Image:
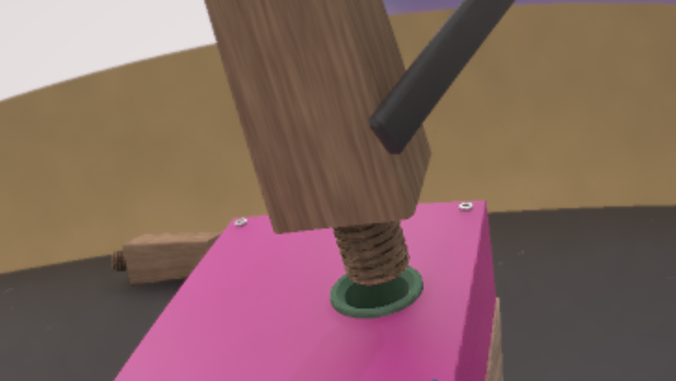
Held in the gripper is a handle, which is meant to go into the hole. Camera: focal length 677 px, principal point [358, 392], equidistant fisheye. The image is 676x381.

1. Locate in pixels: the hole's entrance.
[375, 285]

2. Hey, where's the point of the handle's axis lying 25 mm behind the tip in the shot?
[351, 176]

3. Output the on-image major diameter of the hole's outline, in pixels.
66

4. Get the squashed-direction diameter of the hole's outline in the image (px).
34

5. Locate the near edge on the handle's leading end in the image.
[382, 283]

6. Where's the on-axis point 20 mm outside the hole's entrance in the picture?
[360, 215]

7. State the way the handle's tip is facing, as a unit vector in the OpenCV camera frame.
[0.25, 0.69, 0.68]

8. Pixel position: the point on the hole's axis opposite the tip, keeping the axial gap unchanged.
[370, 261]

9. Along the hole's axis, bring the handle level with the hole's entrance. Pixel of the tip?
[383, 290]

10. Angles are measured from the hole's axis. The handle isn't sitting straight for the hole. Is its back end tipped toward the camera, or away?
Toward

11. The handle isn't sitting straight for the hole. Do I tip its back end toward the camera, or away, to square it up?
Away

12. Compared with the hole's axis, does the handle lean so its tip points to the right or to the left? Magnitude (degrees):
4 degrees right

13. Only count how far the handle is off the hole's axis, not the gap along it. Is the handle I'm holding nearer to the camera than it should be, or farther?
It's nearer than it should be.

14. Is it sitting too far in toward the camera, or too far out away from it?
Too far in toward the camera
